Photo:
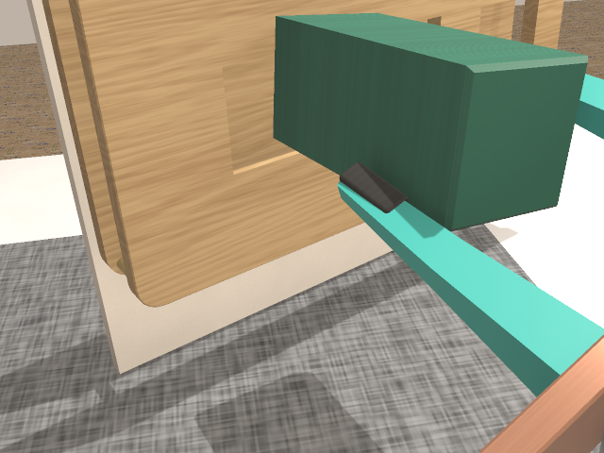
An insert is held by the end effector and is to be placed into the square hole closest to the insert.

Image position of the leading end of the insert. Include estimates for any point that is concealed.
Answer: [323, 74]
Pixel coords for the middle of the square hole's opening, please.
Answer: [275, 109]
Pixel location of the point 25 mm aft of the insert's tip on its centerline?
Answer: [373, 92]
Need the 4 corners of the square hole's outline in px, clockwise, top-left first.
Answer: [222, 66], [316, 44], [320, 146], [233, 174]
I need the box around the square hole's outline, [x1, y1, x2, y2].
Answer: [222, 44, 320, 174]
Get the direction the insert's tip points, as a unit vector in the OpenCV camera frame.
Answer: [-0.51, -0.37, 0.78]
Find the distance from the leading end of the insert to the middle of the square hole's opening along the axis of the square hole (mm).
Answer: 15.2
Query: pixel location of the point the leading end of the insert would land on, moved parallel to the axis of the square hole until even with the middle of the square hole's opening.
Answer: [293, 64]
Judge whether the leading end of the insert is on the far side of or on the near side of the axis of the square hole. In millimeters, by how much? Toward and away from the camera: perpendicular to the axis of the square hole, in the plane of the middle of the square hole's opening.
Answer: 0.5 mm to the far side
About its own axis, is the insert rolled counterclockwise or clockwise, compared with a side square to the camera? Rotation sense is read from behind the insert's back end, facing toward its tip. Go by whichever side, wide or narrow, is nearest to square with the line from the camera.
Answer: counterclockwise
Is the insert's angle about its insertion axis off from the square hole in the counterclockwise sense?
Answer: No.
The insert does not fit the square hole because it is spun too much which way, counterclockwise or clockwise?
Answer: clockwise
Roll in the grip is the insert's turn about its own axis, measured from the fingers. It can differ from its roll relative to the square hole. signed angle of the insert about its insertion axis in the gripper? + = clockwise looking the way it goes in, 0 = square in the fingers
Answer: +28.4°
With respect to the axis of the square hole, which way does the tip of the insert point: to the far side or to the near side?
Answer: far side
